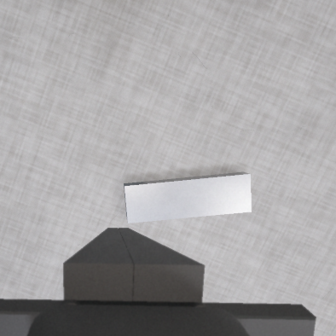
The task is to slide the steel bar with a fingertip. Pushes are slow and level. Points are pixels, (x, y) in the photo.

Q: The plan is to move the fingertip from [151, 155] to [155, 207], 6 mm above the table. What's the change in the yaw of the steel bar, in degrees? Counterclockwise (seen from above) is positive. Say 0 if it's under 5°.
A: 28
